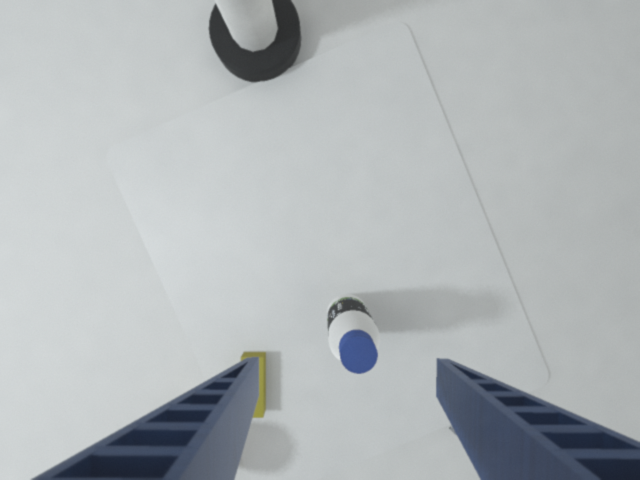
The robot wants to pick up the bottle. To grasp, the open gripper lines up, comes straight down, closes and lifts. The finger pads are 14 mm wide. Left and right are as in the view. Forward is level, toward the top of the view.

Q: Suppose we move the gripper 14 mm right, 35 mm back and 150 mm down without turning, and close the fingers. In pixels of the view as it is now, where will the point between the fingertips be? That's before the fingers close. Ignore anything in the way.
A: [351, 339]

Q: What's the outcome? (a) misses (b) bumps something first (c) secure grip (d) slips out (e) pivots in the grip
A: c

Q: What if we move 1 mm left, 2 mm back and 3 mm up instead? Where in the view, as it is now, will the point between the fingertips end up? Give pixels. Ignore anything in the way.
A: [346, 387]

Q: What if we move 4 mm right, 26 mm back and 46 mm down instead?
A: [348, 389]

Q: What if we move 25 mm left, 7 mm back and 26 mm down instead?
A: [285, 366]

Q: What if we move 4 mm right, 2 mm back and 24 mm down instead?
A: [353, 357]

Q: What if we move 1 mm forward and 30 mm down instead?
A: [342, 345]

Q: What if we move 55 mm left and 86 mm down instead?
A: [244, 315]

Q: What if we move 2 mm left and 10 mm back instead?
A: [341, 403]

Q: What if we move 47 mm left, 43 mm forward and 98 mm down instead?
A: [260, 242]
